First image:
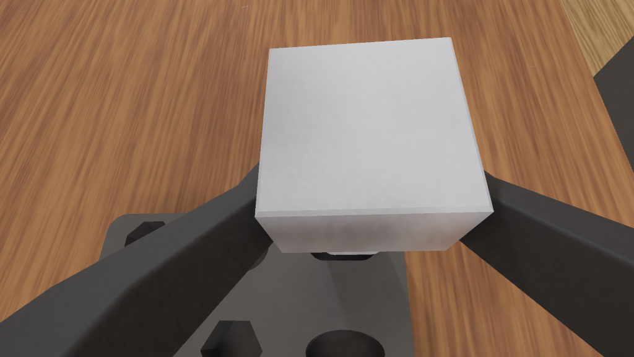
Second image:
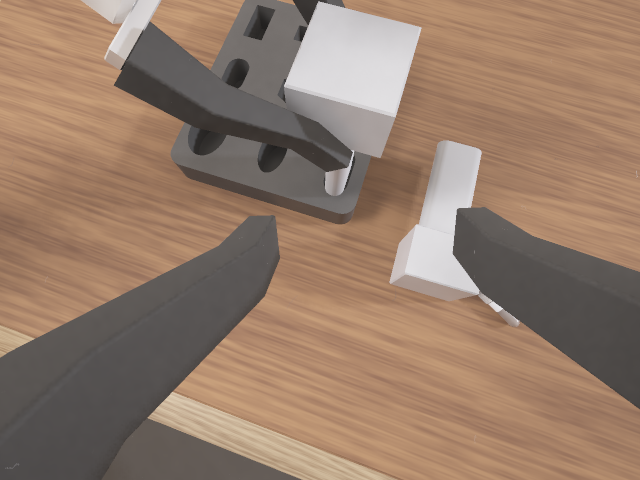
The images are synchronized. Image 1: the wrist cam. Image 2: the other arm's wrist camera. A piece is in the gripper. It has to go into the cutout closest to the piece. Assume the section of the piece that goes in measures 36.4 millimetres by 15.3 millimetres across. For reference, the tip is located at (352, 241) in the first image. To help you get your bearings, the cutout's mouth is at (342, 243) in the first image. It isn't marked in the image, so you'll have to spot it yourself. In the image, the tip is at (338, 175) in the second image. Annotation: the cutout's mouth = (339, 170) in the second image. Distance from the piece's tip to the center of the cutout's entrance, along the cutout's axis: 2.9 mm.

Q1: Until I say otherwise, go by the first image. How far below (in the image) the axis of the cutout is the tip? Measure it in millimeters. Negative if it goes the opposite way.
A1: 0
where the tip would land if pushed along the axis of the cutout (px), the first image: (352, 242)
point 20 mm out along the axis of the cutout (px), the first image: (342, 234)
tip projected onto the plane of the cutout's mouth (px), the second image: (338, 177)
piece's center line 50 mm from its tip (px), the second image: (343, 141)
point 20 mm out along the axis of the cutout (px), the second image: (341, 158)
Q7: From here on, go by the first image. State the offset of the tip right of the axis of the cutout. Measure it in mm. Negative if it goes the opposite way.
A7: 6
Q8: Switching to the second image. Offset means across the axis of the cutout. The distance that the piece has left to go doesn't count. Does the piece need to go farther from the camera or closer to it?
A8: Farther from the camera, by 6 mm.
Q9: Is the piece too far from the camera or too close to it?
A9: Too close to the camera, by 6 mm.
